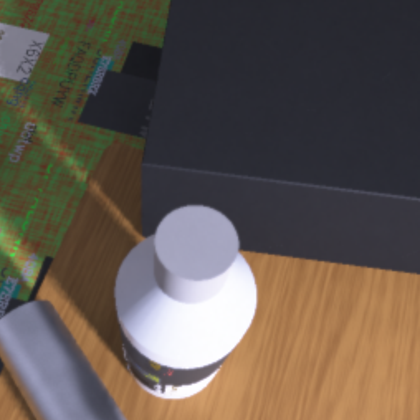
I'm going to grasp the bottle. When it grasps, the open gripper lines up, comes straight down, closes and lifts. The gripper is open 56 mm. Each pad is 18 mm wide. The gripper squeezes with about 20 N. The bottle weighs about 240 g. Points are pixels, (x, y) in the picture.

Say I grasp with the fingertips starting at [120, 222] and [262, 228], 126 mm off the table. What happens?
It slips out as the fingers close.
